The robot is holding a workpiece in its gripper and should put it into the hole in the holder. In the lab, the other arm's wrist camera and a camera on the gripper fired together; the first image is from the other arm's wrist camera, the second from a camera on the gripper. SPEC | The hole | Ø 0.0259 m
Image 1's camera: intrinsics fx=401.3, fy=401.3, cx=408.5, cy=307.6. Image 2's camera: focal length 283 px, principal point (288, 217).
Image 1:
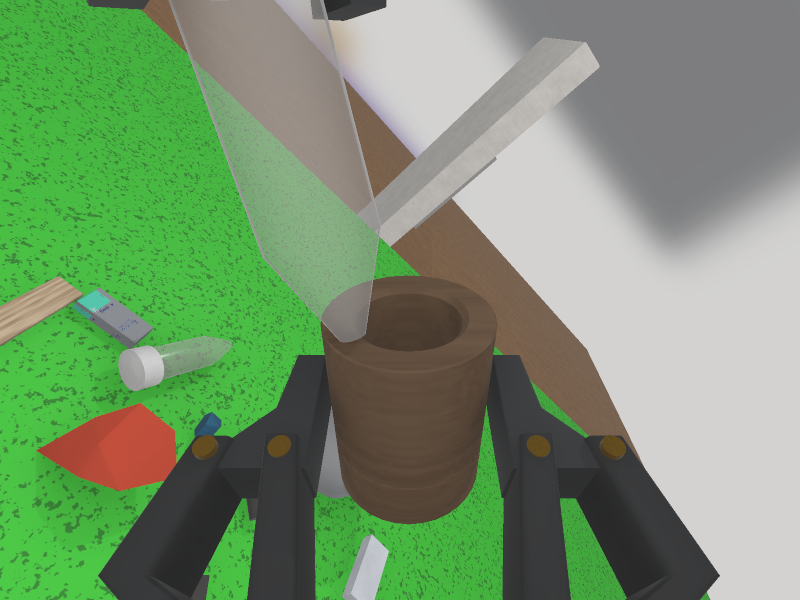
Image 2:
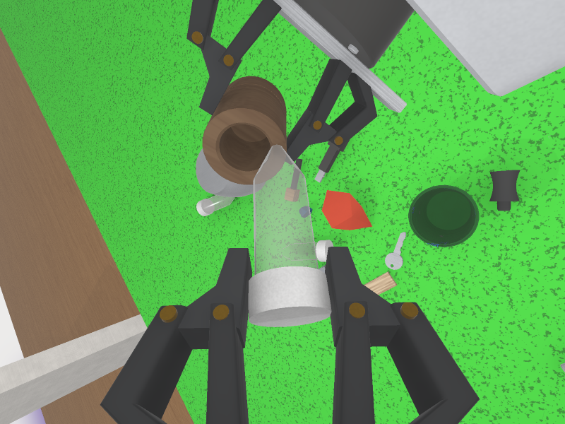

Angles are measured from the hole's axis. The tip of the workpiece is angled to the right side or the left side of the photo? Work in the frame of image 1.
It is angled to the right side.
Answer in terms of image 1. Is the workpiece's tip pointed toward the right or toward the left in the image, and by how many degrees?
Toward the right, 12.3°
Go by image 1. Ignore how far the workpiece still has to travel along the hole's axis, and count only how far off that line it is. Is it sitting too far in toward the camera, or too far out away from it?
Too far in toward the camera
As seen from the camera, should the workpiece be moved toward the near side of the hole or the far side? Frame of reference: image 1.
far
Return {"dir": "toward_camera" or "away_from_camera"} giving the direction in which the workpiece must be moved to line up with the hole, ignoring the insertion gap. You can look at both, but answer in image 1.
{"dir": "away_from_camera"}
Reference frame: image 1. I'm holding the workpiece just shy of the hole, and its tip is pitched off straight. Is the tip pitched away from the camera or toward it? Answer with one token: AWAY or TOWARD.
TOWARD
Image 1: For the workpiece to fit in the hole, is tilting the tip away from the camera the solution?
Yes
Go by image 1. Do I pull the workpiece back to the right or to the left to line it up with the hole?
right
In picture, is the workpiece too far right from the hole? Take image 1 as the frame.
No
